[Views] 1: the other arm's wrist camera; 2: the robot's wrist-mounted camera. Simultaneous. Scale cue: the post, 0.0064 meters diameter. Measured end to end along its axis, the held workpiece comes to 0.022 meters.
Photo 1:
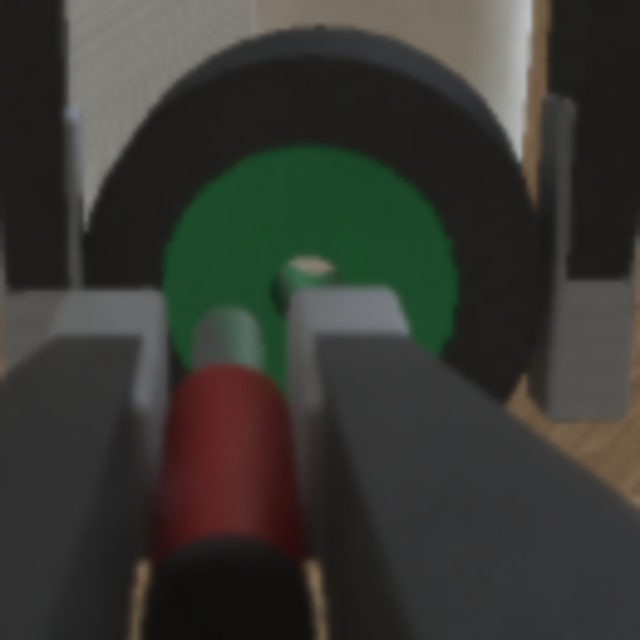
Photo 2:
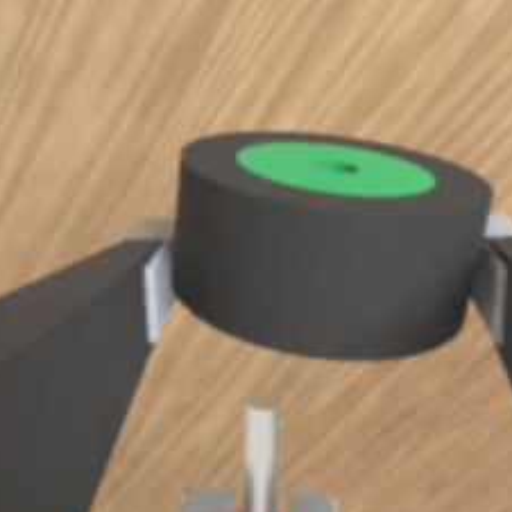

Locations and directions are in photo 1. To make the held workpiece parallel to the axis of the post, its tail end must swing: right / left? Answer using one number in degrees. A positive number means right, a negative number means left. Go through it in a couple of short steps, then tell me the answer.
Leading end at (307, 293)
20 mm back along its center line: (315, 245)
If it were straight, that would be at (300, 253)
The difference has a component of 15.4 px right
At about 8.81 px/mm, that's 15.4 / 8.81 = 1.7 mm
Its tail end leans asin(1.7 / 20) = 5° that way, so its leading end points left
So: -5
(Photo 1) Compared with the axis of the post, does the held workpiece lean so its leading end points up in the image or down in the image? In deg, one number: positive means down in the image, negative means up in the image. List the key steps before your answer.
Leading end at (307, 293)
20 mm back along its center line: (315, 245)
If it were straight, that would be at (300, 253)
The difference has a component of 8.1 px up in the image
At about 8.66 px/mm, that's 8.1 / 8.66 = 0.9 mm
Its tail end leans asin(0.9 / 20) = 3° that way, so its leading end points down in the image
So: 3
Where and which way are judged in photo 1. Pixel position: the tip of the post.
(227, 339)
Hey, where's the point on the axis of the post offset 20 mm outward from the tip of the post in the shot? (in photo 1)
(227, 291)
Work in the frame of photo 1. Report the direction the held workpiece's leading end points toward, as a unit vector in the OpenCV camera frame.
[-0.15, 0.37, -0.92]
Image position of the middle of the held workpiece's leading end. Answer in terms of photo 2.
(316, 295)
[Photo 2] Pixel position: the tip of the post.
(263, 401)
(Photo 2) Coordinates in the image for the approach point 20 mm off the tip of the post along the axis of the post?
(266, 294)
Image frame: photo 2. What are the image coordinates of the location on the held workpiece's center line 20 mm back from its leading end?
(333, 178)
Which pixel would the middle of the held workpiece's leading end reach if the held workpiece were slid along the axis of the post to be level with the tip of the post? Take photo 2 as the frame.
(310, 403)
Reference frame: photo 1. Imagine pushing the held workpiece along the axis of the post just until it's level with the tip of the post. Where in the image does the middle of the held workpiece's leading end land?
(316, 342)
